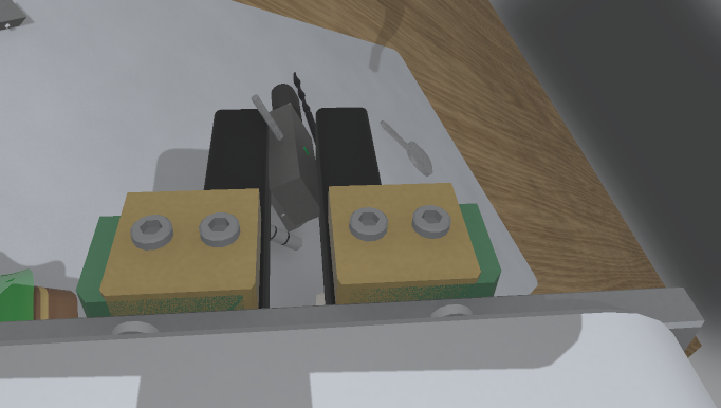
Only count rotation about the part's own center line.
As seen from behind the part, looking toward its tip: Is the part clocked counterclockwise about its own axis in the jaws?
yes
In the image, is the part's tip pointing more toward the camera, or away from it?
away
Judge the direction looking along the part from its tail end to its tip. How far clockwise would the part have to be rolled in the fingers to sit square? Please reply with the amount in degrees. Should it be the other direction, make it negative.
+25
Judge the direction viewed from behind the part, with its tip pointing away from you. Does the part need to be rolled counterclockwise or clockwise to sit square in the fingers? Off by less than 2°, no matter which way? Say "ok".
clockwise
